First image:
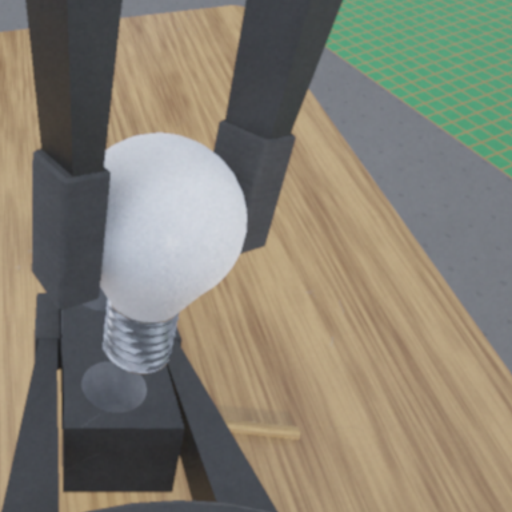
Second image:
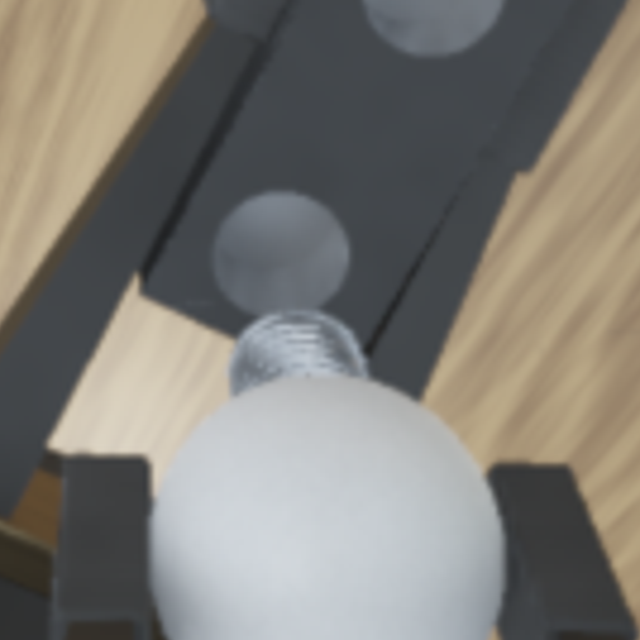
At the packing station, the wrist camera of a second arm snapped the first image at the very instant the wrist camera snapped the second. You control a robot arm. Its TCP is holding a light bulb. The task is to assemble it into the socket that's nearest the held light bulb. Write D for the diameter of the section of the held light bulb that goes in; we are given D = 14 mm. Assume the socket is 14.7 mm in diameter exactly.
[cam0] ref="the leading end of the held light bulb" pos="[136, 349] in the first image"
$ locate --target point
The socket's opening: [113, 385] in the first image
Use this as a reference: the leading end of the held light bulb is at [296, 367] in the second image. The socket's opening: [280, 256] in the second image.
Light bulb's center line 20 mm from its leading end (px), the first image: [148, 270]
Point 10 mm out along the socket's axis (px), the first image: [116, 352]
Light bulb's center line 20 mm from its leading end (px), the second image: [312, 477]
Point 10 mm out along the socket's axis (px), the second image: [287, 294]
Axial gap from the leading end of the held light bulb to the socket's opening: 15.3 mm
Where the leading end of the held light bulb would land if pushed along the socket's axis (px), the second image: [284, 304]
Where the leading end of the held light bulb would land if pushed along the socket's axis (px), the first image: [130, 402]
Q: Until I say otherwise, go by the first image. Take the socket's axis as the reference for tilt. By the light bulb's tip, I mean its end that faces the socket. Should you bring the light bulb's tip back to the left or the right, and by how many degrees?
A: The right, 2°
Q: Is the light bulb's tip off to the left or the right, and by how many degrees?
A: The left, 2°
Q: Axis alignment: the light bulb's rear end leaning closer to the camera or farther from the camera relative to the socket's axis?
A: Closer
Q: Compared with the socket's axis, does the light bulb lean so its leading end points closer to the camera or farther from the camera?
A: Farther
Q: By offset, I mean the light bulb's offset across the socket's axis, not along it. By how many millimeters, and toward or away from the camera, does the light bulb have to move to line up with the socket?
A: 4.0 mm away from the camera.
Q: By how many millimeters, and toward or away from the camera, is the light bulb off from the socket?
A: 4.0 mm toward the camera.
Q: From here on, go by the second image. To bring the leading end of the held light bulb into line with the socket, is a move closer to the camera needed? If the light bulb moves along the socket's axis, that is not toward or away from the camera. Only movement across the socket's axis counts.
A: Yes
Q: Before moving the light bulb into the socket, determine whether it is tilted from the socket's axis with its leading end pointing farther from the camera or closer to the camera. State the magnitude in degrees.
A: 3° closer
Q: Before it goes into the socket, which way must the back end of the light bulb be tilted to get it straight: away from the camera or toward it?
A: The back end must be tilted 3° toward the camera.
